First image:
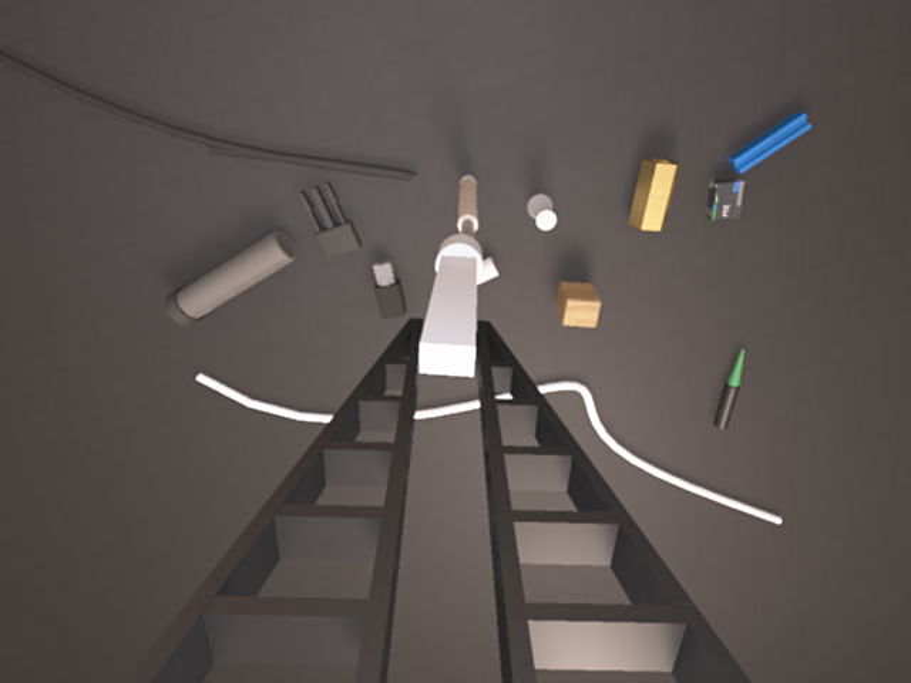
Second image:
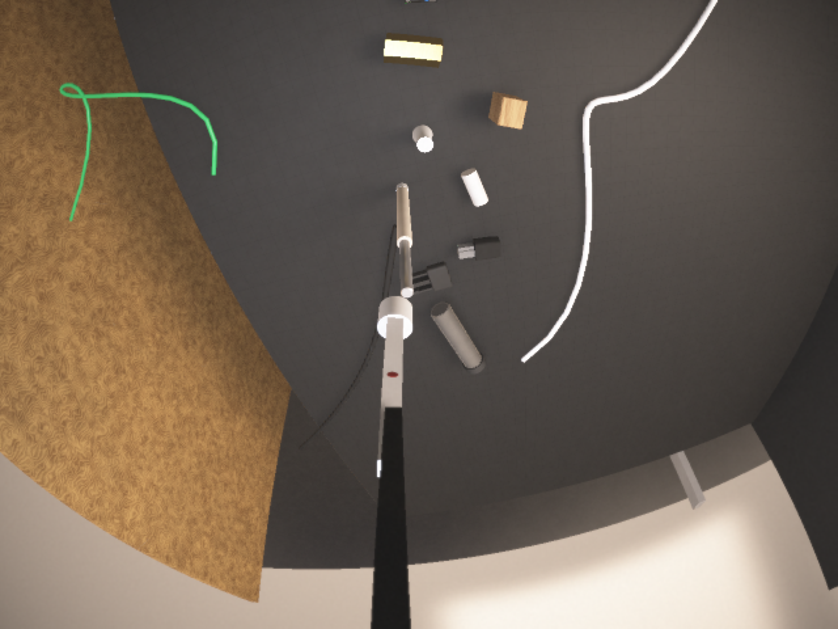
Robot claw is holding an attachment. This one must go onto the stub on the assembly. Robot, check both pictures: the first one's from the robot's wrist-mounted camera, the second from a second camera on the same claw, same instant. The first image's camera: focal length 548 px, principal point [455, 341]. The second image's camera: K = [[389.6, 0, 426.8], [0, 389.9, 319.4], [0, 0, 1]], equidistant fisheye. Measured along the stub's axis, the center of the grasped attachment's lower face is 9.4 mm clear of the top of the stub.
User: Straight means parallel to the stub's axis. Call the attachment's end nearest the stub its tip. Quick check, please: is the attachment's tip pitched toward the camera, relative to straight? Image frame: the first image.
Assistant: No
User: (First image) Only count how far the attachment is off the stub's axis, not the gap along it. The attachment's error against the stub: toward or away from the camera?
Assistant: Toward
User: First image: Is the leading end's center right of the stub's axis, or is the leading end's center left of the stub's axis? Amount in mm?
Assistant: left, 2.8 mm
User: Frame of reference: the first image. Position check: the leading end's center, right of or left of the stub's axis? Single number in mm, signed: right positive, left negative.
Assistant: -2.8
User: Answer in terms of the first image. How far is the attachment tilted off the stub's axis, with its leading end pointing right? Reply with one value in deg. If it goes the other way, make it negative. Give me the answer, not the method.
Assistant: 1
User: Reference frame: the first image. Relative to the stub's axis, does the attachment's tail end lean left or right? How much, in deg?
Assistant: left, 1 deg
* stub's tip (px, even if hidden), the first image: [467, 261]
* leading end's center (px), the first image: [460, 255]
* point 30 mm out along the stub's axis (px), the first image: [467, 290]
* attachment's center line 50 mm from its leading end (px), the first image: [454, 302]
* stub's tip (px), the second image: [407, 293]
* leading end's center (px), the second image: [395, 308]
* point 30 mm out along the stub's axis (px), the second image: [409, 331]
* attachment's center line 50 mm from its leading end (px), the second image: [392, 386]
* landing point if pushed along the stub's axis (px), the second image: [395, 297]
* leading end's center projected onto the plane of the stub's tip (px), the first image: [460, 247]
